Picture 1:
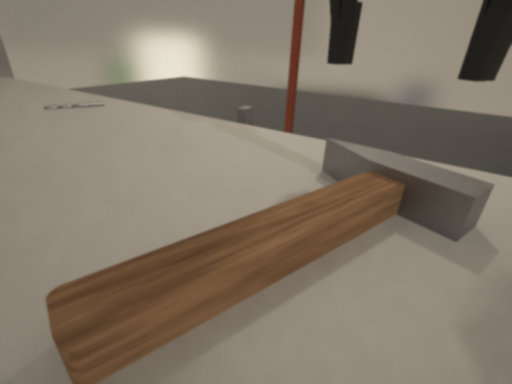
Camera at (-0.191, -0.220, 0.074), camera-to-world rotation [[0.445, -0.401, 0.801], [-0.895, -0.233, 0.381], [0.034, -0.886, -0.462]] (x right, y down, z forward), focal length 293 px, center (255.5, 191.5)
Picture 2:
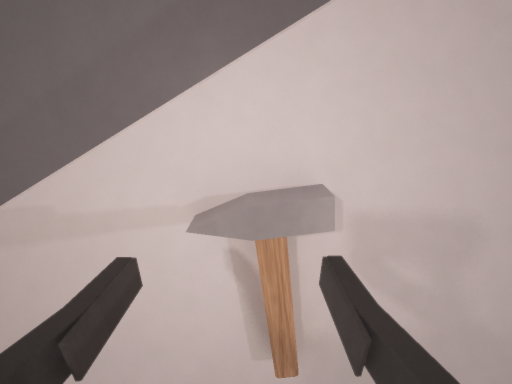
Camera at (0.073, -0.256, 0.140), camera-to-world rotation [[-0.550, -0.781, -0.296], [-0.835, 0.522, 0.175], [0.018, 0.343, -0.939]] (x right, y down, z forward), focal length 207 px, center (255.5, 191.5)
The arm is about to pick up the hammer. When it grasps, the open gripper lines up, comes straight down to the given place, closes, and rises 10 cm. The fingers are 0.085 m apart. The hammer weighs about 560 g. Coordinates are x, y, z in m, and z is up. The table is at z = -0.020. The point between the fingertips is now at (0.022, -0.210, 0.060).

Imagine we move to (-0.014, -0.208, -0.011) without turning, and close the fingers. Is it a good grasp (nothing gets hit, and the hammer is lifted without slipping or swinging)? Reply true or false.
true

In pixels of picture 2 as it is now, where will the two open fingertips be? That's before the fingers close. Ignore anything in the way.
(212, 241) and (312, 240)

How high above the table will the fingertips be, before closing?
0.009 m

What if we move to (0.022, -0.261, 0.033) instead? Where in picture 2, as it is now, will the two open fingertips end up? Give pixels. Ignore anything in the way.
(233, 194) and (386, 194)

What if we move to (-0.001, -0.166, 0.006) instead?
(155, 268) and (263, 267)
